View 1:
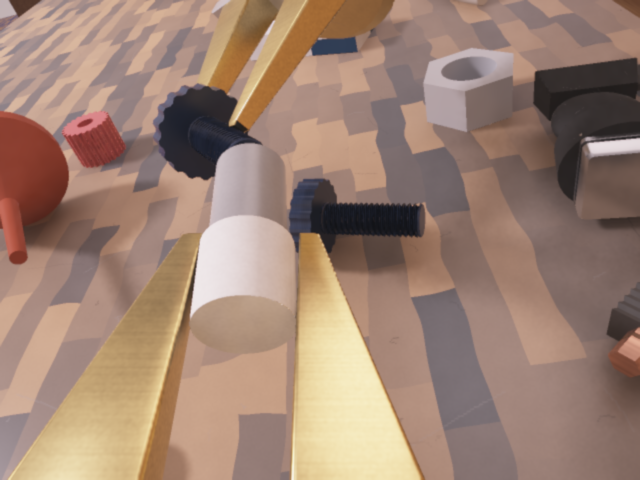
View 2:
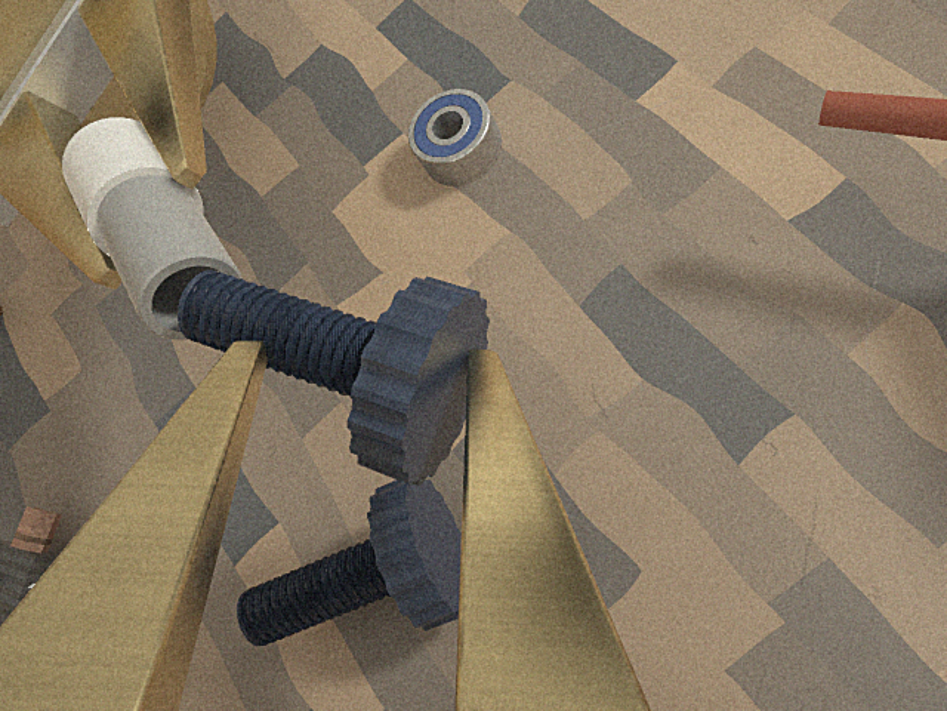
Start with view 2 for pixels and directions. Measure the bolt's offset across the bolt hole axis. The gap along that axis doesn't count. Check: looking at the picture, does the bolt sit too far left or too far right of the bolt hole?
Too far right
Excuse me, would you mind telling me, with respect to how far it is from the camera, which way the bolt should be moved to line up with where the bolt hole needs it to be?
Farther from the camera
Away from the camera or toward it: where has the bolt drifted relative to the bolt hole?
Toward it
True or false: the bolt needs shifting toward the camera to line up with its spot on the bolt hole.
False
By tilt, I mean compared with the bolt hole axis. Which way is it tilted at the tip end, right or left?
left
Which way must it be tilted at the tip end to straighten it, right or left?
right
